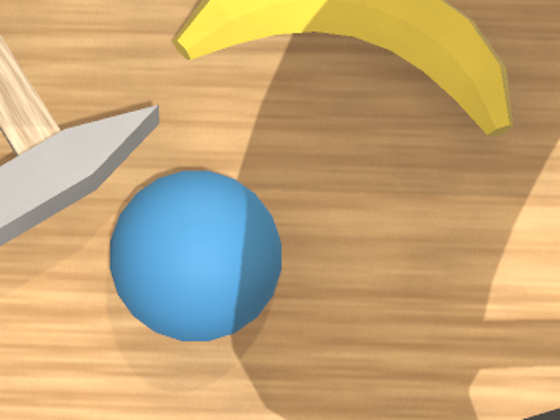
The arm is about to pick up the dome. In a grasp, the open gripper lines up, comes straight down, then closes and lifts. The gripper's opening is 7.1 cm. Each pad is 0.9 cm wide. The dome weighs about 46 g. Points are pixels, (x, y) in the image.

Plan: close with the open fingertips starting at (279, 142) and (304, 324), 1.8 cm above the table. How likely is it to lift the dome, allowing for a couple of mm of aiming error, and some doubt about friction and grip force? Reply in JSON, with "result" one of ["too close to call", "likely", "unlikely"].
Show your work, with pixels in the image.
Way in: clear.
Between the pads: nothing. They close 0.3 cm to the side of it.
Answer: {"result": "unlikely"}
